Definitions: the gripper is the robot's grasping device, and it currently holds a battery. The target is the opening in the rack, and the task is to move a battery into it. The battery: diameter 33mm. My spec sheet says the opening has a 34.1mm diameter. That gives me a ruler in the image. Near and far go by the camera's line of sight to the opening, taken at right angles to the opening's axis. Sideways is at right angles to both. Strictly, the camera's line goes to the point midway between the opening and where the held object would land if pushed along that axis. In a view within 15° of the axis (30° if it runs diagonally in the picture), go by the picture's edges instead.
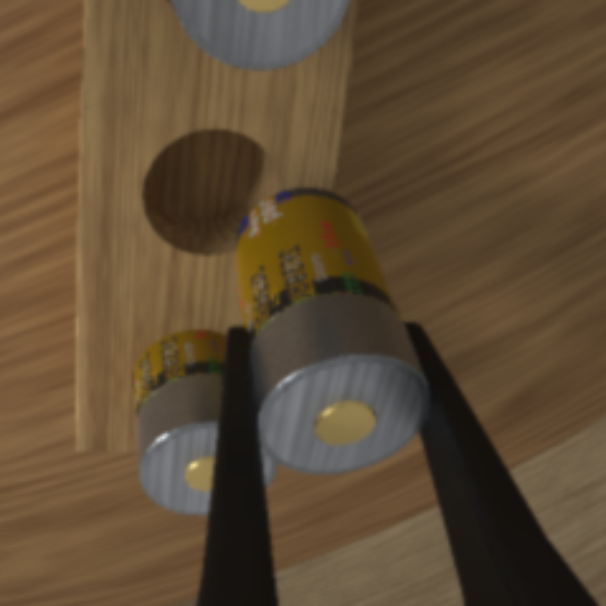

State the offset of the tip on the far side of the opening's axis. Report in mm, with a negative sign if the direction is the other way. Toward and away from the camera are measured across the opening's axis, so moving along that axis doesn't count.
+21
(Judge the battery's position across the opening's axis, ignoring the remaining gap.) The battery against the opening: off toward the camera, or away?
away
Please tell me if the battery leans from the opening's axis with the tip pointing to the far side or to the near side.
Near side
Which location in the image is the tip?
(300, 243)
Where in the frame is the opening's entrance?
(211, 194)
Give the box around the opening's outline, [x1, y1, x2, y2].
[142, 129, 279, 255]
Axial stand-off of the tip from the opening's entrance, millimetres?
3 mm
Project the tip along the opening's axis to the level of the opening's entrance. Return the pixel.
(297, 237)
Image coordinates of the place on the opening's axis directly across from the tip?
(213, 199)
